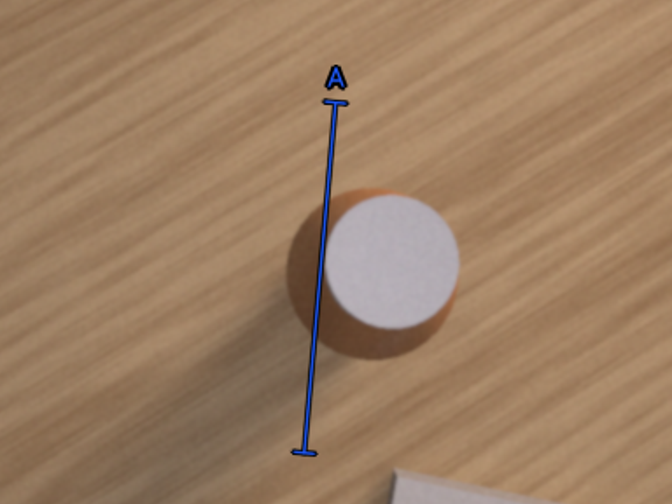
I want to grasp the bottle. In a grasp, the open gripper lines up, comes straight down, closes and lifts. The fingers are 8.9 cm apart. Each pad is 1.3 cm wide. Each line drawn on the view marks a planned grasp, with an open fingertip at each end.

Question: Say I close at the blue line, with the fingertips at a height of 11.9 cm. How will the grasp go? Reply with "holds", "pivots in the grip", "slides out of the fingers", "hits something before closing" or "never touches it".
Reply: slides out of the fingers
